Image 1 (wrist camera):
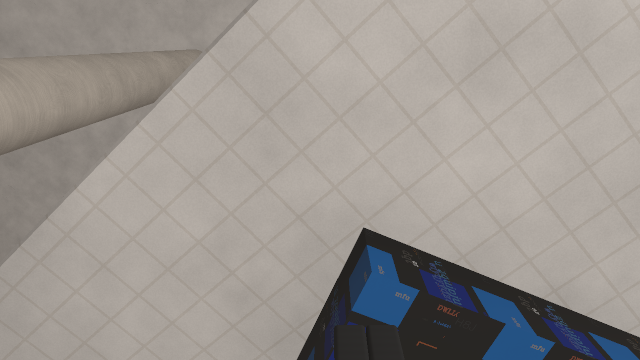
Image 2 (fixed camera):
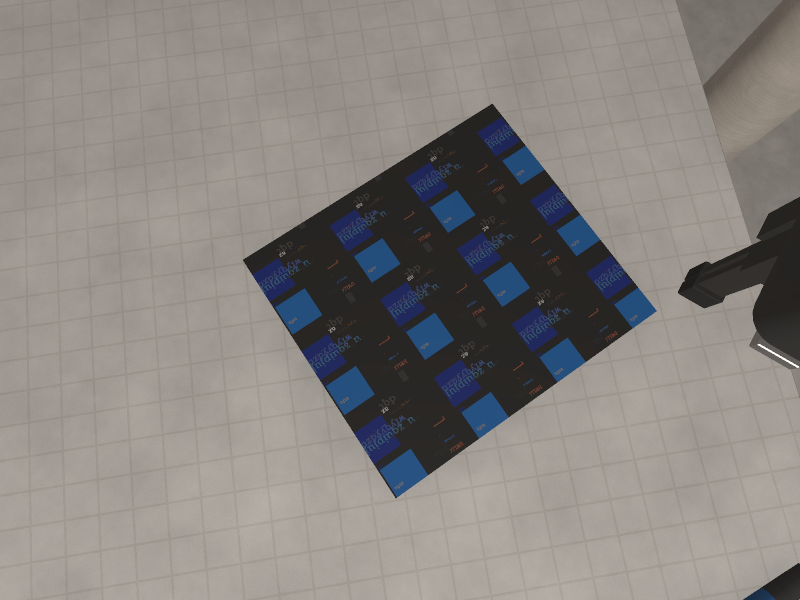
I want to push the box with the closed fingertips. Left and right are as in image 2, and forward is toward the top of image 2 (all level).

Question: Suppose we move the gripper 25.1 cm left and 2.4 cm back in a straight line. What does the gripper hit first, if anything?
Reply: Nothing
